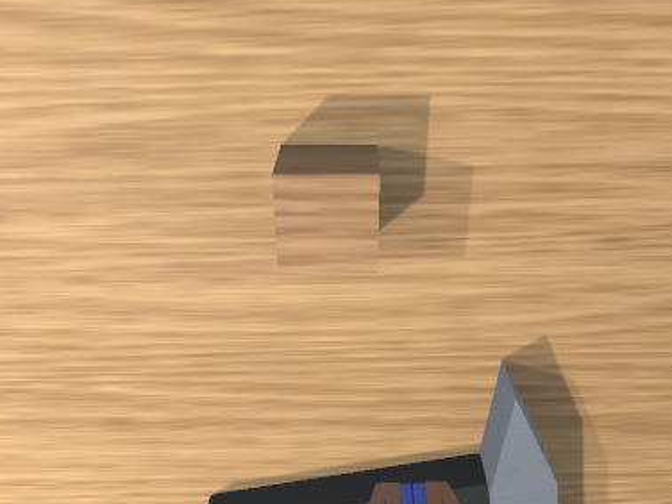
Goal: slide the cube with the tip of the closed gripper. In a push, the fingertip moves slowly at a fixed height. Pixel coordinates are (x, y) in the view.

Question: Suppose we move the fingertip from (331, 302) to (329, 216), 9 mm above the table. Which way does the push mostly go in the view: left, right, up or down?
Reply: up

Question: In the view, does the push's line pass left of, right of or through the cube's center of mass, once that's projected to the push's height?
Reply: Through it

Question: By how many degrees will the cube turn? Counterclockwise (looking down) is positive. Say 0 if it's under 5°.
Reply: 0
